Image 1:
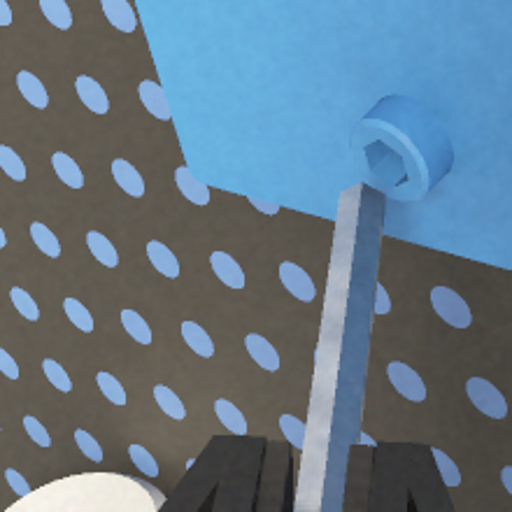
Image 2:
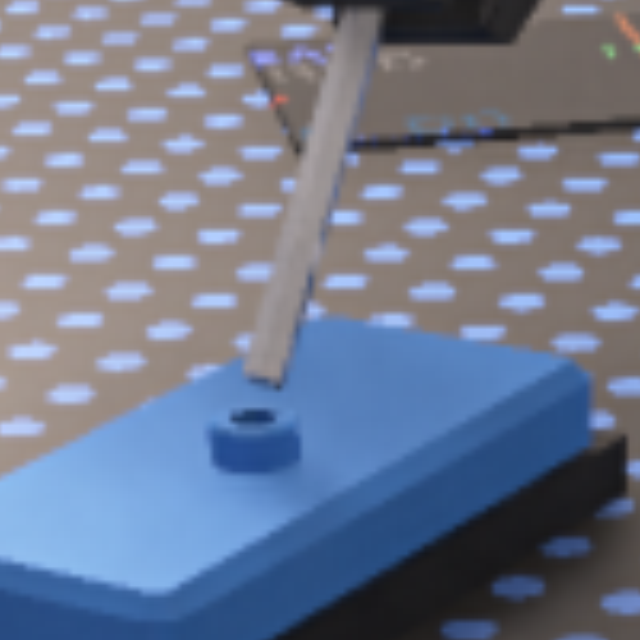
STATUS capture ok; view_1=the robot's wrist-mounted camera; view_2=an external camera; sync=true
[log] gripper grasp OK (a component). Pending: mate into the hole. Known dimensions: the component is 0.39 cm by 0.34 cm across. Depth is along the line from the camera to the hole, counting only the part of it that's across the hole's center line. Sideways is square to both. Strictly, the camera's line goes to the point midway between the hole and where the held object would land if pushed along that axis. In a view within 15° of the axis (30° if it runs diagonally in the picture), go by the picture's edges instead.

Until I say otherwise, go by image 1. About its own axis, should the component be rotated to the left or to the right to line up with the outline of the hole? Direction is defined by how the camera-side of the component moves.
left
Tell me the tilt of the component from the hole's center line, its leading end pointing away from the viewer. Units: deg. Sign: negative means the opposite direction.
28
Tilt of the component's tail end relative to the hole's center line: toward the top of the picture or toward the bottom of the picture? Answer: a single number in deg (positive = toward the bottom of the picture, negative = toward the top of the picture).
21
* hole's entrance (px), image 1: (386, 163)
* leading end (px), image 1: (362, 202)
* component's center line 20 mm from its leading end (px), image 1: (340, 376)
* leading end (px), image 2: (262, 383)
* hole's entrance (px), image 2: (253, 417)
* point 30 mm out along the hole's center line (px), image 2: (236, 77)
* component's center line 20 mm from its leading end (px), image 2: (324, 161)
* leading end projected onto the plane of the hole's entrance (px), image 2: (264, 420)
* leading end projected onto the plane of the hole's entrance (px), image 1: (388, 176)
